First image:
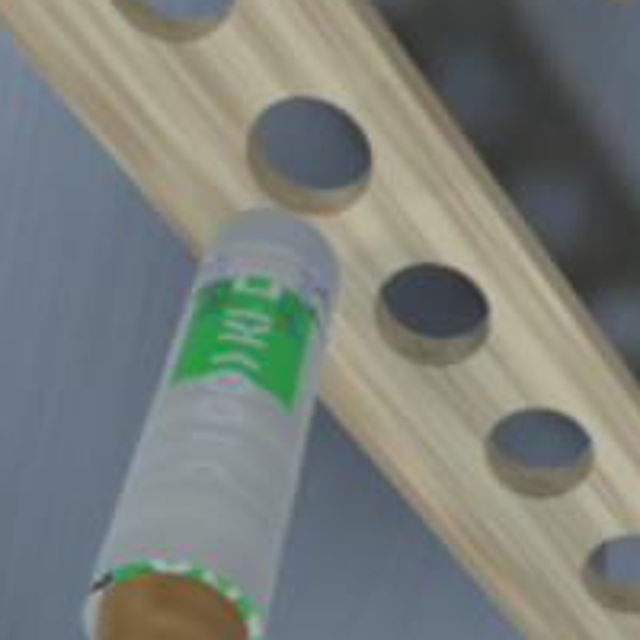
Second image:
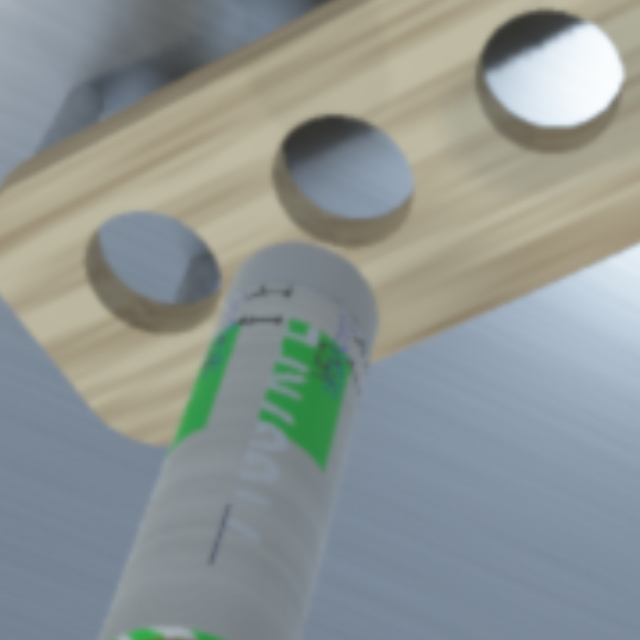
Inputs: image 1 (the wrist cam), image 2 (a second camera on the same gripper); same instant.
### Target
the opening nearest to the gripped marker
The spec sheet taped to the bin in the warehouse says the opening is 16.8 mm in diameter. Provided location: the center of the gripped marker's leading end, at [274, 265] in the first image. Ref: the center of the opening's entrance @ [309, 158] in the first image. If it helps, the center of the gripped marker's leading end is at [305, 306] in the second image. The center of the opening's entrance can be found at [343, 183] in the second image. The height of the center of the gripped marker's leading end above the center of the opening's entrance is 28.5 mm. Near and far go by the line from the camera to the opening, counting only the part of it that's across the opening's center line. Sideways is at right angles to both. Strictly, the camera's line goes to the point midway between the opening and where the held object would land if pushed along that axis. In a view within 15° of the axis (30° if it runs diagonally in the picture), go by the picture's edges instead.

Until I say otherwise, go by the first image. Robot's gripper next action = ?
It's lined up and straight, so push it straight in.
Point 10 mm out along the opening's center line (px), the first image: [298, 193]
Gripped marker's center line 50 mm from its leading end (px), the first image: [202, 523]
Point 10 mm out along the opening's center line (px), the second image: [331, 223]
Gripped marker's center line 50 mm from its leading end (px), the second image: [219, 588]
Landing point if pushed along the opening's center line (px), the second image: [342, 184]
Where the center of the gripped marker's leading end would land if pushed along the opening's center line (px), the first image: [308, 156]
